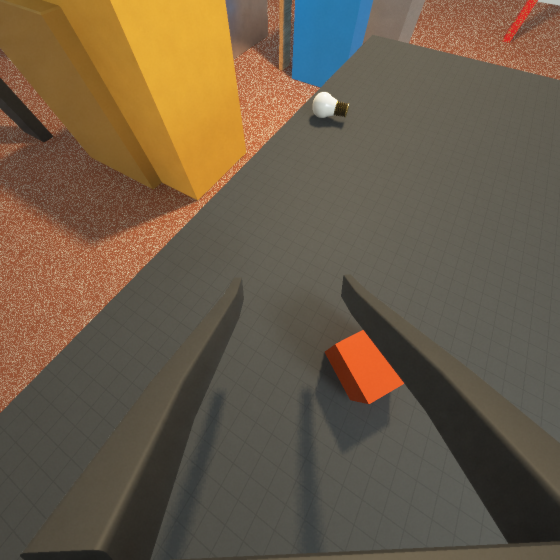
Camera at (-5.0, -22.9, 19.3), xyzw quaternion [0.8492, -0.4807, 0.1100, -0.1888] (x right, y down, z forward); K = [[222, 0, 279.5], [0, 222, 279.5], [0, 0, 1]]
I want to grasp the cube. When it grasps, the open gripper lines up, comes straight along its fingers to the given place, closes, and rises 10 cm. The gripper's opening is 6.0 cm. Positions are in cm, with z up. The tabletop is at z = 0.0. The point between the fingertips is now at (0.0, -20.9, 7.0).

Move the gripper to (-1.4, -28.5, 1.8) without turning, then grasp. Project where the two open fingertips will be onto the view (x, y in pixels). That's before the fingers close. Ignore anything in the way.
(330, 383) and (413, 380)

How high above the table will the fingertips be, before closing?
1.8 cm

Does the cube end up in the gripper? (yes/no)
yes

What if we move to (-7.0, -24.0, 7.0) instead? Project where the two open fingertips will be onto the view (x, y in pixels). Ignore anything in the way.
(210, 442) and (341, 437)

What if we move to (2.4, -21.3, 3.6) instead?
(271, 284) and (348, 282)
